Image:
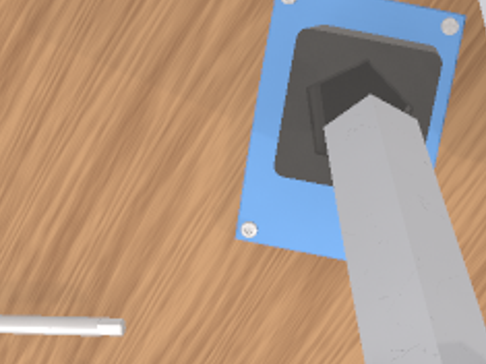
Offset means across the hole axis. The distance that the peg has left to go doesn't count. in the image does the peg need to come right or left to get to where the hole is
left
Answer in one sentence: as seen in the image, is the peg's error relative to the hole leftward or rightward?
Its error is rightward.
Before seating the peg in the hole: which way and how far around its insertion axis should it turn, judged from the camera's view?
clockwise 12°
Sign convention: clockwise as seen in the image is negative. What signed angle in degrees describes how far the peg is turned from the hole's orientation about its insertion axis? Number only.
12
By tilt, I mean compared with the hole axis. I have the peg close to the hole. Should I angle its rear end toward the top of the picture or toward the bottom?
Top
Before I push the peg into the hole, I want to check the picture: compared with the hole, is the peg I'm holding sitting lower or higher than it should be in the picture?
lower
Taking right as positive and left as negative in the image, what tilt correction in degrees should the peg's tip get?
10°
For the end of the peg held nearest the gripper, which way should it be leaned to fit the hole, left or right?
left
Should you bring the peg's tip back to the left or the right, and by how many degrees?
The right, 10°
